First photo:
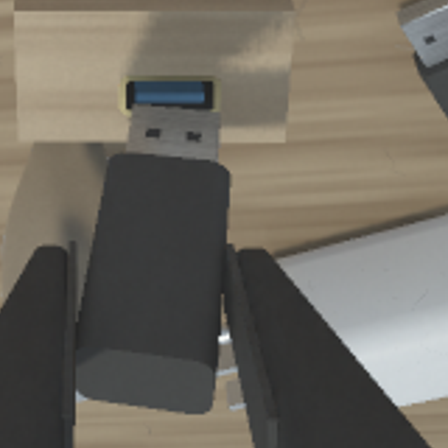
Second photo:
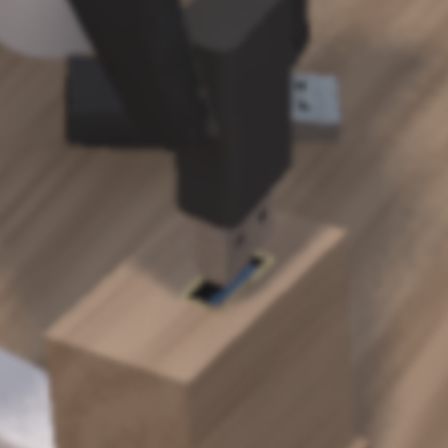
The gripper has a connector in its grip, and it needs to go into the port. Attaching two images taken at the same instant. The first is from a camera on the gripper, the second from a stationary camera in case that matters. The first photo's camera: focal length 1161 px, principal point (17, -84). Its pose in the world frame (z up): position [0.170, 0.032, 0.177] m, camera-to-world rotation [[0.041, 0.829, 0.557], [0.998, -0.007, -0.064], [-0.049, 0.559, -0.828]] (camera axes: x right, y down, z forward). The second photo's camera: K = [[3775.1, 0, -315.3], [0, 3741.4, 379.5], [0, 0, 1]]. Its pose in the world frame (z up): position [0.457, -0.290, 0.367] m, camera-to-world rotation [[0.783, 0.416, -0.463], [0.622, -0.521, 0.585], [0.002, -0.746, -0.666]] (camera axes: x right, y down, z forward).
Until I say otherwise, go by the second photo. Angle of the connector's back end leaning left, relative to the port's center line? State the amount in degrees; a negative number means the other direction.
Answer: -1
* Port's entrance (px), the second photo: (226, 278)
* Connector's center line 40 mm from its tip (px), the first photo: (145, 362)
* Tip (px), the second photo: (236, 253)
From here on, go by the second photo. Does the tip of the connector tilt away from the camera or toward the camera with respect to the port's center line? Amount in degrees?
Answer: Away, 11 degrees
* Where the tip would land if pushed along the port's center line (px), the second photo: (237, 278)
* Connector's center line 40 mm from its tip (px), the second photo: (230, 21)
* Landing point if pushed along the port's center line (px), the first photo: (174, 103)
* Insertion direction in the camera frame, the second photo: [0.13, 0.80, 0.58]
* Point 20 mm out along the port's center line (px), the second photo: (219, 148)
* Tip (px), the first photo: (176, 119)
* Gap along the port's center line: 3.9 mm
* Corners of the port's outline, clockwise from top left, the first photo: (126, 81), (214, 81), (213, 110), (125, 110)
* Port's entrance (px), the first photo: (170, 96)
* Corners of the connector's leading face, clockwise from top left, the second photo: (246, 218), (276, 231), (226, 288), (196, 275)
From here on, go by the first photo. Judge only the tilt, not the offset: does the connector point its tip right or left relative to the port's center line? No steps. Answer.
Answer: Right
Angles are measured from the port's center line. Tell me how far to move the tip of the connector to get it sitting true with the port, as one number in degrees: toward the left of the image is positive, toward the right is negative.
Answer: 9°
